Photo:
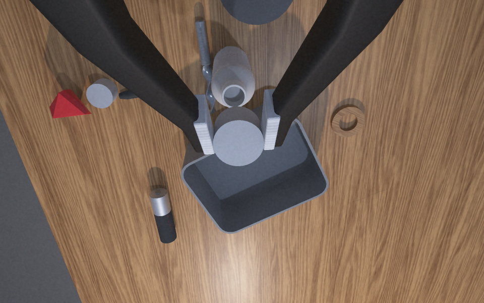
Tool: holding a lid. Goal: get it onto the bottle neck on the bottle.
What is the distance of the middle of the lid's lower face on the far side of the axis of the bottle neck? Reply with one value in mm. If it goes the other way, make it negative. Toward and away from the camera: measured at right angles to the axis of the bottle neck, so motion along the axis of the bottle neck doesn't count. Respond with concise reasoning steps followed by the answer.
Leading end at (237, 128), bottle neck at (234, 96)
Gap along the axis ≈ 66.9 mm
Pushed straight on, it lands at (233, 89)
Its miss has a component of 7.1 px closer to the camera
Scale that way ≈ 1.35 px/mm
Offset = 7.1 / 1.35 = 5.3 mm
So: -5.3

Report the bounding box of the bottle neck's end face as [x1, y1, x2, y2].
[221, 84, 246, 108]

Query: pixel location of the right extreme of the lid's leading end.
(260, 126)

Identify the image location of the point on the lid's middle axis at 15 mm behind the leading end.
(238, 140)

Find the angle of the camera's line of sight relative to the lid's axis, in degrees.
24 degrees

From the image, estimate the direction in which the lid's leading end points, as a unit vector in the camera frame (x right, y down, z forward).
[-0.04, -0.47, 0.88]

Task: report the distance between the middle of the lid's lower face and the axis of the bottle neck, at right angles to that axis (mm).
5.3 mm
